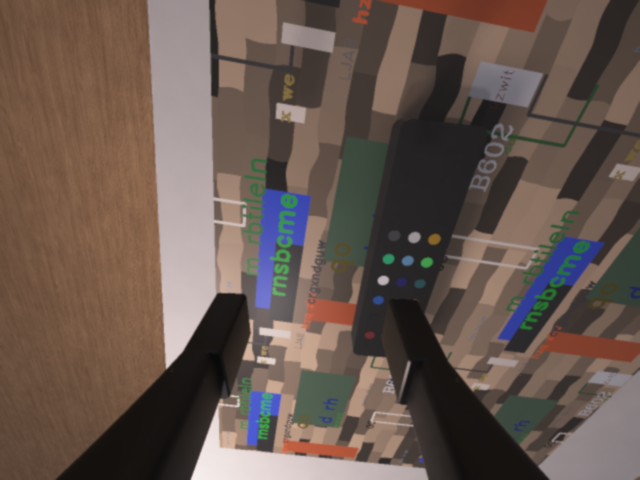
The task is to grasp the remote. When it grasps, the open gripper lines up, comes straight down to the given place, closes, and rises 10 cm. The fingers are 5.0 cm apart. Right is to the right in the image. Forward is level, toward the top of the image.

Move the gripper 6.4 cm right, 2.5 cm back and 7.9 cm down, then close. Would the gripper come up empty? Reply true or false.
true

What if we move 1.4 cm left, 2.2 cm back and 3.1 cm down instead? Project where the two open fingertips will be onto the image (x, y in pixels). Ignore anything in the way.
(241, 306) and (339, 309)

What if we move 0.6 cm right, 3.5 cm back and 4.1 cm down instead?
(285, 311) and (373, 314)
